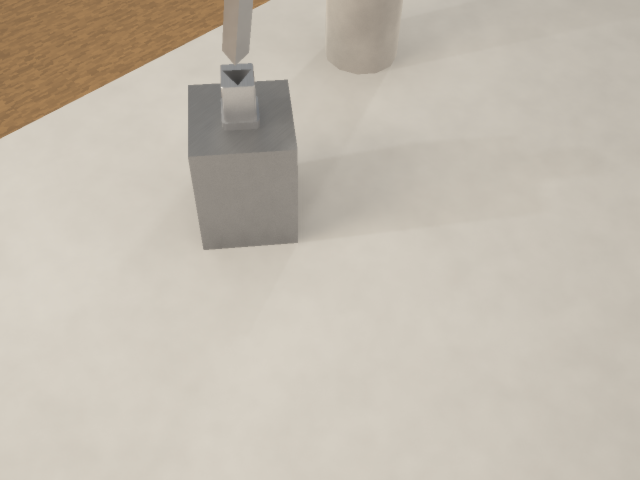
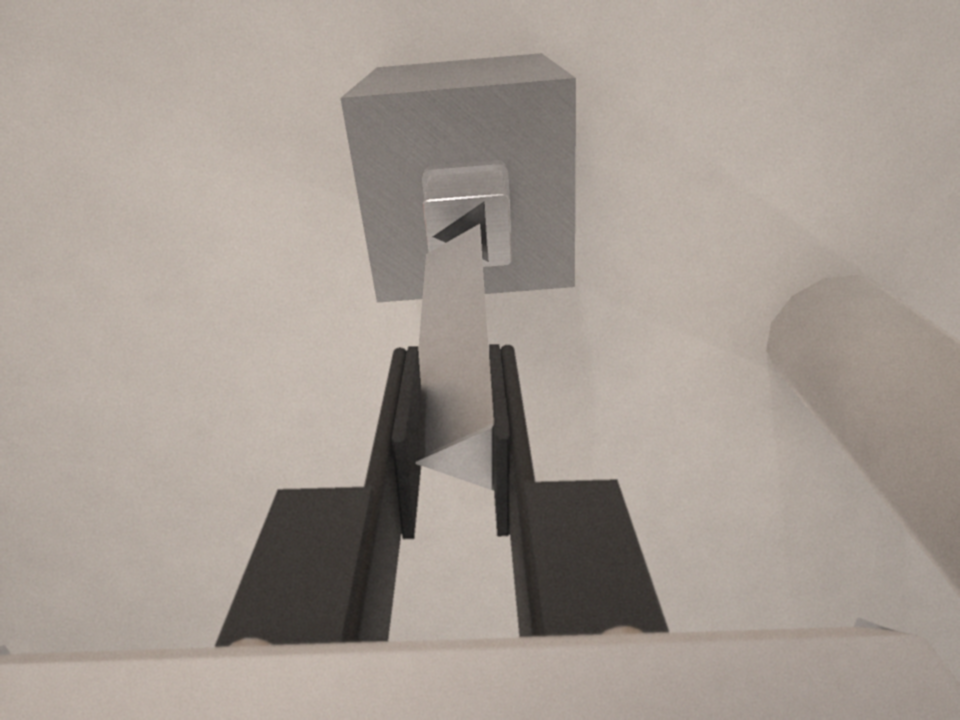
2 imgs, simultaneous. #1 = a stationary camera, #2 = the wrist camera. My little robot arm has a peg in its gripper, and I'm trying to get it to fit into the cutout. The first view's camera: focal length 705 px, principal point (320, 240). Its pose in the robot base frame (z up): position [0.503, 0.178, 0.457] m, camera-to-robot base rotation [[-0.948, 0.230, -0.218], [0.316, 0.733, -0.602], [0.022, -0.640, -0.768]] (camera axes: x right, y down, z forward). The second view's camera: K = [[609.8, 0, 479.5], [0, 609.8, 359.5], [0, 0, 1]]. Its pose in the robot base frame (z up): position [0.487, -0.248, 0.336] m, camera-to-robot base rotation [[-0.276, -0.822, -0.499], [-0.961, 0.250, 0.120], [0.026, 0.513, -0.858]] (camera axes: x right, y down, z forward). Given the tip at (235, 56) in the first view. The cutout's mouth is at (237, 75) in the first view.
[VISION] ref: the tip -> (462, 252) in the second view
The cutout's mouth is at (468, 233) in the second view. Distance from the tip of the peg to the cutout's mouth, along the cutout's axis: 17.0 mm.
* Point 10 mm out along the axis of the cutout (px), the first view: (236, 63)
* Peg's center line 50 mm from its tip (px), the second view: (463, 352)
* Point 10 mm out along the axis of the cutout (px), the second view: (468, 244)
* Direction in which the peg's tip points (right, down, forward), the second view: [-0.03, -0.61, 0.79]
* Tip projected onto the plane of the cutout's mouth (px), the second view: (462, 233)
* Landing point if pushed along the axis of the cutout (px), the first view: (237, 76)

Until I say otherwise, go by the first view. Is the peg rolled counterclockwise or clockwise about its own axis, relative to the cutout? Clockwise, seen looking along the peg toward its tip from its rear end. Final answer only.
Clockwise

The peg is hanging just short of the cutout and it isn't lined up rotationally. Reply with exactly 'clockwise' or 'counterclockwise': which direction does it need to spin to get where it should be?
counterclockwise

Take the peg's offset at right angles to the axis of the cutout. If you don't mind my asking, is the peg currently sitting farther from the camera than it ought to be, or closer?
closer

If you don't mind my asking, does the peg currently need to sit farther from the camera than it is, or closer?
farther

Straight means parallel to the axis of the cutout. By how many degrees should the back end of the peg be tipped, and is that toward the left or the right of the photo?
7°, toward the left.

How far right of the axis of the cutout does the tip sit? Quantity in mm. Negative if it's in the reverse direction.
0

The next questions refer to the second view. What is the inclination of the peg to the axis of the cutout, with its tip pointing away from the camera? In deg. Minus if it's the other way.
-7

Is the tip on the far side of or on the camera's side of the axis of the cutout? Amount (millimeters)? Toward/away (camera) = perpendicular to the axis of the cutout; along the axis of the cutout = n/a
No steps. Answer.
0 mm
